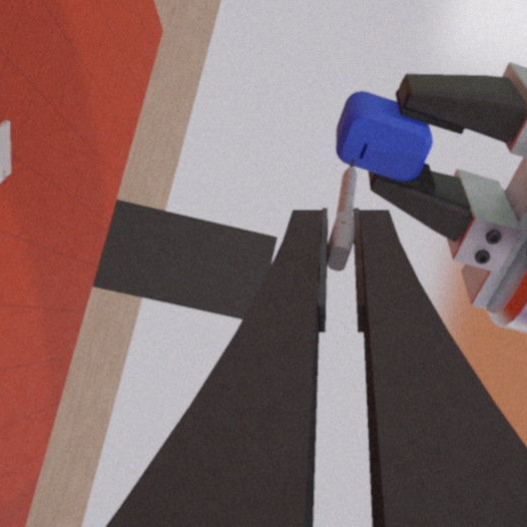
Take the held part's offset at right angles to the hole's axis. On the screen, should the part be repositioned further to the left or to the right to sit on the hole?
It should be repositioned further to the right.
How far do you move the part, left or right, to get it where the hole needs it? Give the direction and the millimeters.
3.8 mm right
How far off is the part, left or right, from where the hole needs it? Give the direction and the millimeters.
3.8 mm left
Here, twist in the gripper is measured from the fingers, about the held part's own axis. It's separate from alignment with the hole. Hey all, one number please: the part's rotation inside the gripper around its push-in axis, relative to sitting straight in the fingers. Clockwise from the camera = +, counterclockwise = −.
15°
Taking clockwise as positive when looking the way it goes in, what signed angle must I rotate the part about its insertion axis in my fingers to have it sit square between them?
-15°
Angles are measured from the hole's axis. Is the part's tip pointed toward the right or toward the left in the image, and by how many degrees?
Toward the right, 4°
